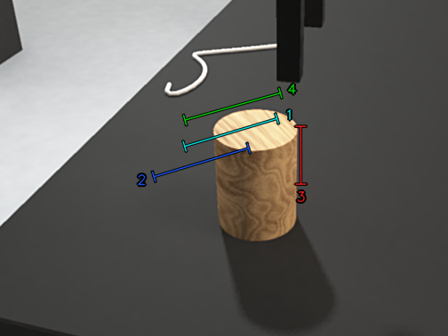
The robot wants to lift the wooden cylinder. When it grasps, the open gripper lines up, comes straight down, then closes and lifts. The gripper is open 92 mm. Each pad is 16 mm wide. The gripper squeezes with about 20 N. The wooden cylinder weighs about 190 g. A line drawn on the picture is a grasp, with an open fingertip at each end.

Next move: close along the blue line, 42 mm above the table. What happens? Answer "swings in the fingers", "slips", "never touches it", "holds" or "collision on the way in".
never touches it
